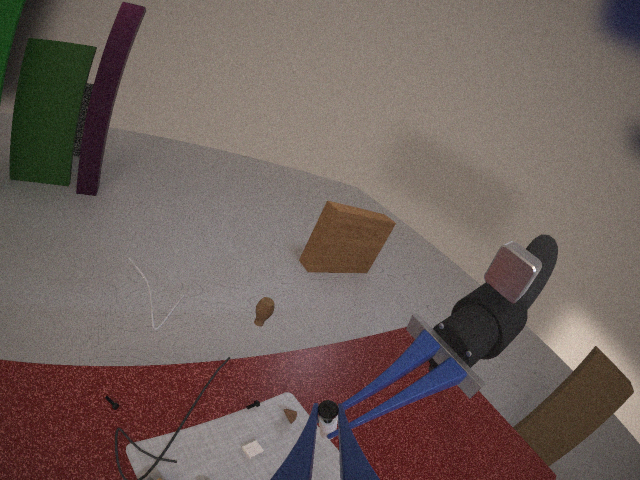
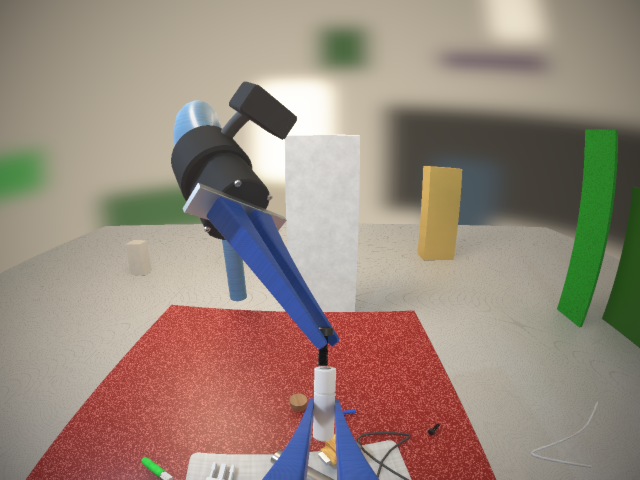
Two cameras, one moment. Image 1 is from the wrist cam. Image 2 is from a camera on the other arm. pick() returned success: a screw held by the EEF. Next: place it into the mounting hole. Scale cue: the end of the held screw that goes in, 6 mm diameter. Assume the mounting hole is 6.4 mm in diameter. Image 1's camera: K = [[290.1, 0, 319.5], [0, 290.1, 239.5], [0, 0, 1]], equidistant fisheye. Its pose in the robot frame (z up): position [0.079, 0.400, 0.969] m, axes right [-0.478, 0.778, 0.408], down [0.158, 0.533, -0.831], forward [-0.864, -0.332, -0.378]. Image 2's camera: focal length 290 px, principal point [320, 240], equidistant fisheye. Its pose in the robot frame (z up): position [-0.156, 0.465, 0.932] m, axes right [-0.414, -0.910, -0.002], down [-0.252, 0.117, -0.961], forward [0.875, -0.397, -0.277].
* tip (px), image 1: [327, 419]
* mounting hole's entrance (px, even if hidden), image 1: [328, 417]
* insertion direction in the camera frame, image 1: [0.02, 0.78, 0.63]
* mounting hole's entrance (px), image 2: [325, 368]
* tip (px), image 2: [322, 365]
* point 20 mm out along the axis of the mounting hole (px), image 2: [326, 334]
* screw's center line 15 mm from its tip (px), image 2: [323, 339]
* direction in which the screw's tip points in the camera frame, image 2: [-0.02, 0.98, -0.22]
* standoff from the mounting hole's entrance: 2 mm
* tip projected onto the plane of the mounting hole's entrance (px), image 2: [322, 367]
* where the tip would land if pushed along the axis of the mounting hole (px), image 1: [327, 419]
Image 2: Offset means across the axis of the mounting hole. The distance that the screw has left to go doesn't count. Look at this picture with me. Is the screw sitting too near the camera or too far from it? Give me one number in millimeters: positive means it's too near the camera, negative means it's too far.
-1 mm
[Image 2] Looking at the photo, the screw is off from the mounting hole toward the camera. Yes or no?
No
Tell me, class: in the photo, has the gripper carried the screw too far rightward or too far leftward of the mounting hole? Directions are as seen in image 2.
It has carried it too far leftward.
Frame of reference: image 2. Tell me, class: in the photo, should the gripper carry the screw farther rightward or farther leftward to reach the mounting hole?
It should carry it farther rightward.
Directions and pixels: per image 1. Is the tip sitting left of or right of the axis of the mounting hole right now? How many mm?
0 mm
